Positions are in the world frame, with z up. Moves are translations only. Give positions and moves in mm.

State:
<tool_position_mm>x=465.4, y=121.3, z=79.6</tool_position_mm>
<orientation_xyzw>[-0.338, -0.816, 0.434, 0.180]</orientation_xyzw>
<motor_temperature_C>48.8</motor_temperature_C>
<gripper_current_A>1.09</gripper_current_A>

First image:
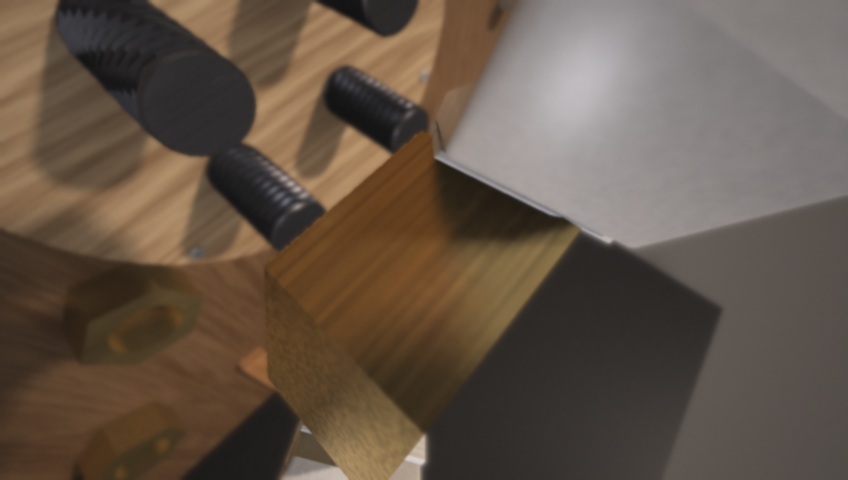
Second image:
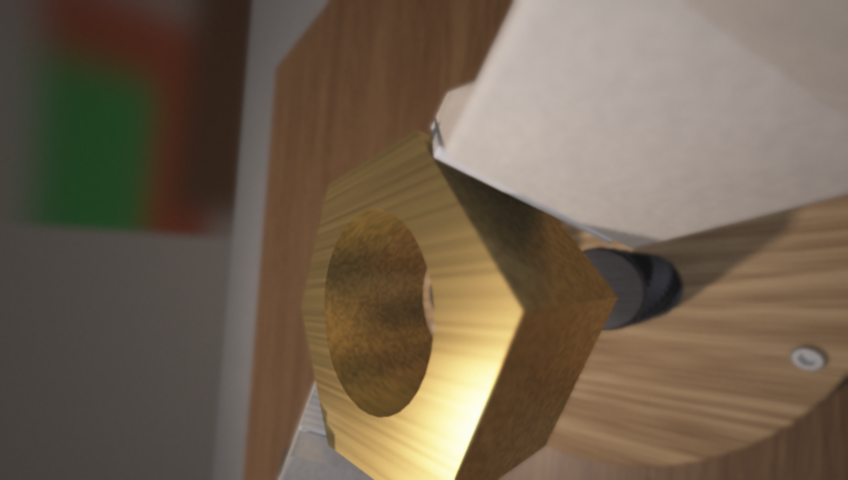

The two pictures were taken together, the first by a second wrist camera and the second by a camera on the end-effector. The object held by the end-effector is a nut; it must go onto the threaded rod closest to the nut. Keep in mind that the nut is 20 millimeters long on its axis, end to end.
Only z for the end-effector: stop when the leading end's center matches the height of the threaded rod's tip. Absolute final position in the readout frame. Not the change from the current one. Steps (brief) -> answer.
Now at x=465.4, y=121.3, z=79.6
Move by x=0.0, y=0.0, z=-54.3
x: 465.4 + 0.0 = 465.4
y: 121.3 + 0.0 = 121.3
z: 79.6 - 54.3 = 25.3
Answer: x=465.4, y=121.3, z=25.3
